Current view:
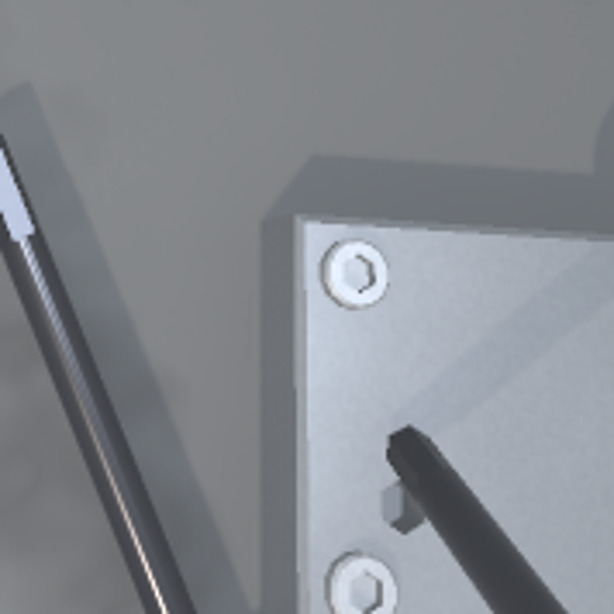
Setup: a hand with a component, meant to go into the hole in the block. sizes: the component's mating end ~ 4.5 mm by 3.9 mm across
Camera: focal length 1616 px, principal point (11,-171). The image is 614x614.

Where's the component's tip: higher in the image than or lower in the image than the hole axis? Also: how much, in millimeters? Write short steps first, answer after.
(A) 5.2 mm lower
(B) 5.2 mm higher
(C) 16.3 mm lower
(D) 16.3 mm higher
Tip at (407,447), hole at (403,506)
Gap along the axis ≈ 2.2 mm
Pushed straight in, it lands at (397,445)
Its miss has a component of 58.4 px toward the top of the picture
Scale that way ≈ 11.27 px/mm
Offset = 58.4 / 11.27 = 5.2 mm
Answer: B
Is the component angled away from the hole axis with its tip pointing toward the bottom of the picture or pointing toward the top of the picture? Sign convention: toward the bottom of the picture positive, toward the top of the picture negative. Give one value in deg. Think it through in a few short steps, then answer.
Tip at (407,447)
30 mm back along its center line: (523,604)
If it were straight, that would be at (572,469)
The difference has a component of 142.8 px toward the bottom of the picture
At about 14.19 px/mm, that's 142.8 / 14.19 = 10.1 mm
Its rear end leans asin(10.1 / 30) = 20° that way, so its tip points toward the top of the picture
Answer: -20
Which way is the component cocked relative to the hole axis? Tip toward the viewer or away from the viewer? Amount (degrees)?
away, 5°
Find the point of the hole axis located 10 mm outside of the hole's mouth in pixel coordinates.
(451,516)
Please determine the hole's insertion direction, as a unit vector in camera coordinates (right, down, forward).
[-0.19, 0.30, 0.93]
